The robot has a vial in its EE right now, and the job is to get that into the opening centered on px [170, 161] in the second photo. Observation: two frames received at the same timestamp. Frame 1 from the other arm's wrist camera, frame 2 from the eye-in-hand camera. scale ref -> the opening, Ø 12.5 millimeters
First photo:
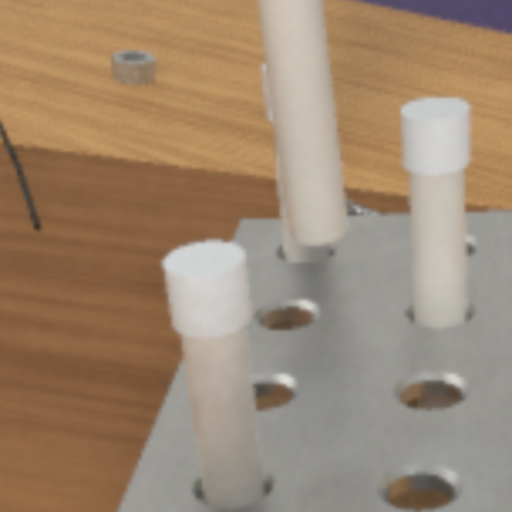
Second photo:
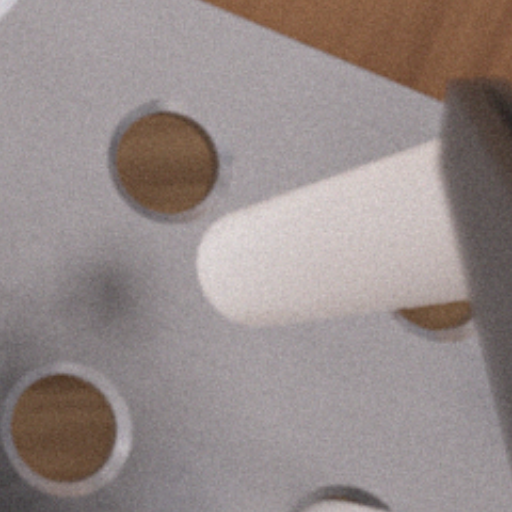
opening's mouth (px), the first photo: (262, 391)
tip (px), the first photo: (319, 235)
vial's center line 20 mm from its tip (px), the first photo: (306, 134)
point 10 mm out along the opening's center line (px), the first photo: (258, 348)
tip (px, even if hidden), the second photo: (251, 268)
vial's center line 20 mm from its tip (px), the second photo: (329, 249)
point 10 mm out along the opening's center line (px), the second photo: (192, 151)
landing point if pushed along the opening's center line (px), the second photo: (170, 281)
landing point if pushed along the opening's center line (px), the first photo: (330, 378)
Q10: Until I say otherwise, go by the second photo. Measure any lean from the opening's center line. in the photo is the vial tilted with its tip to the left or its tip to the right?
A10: left
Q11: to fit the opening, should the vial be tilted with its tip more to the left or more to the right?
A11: right
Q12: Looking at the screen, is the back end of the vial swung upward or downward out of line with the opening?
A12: upward
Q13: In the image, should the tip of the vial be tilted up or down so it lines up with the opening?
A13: up
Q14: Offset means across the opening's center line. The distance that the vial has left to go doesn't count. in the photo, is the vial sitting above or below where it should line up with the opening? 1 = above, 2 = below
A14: 2
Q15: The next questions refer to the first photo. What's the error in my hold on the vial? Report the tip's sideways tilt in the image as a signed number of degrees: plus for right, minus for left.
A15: 2.5°
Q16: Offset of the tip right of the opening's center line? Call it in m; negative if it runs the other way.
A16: +0.0141
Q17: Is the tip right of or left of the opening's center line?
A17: right
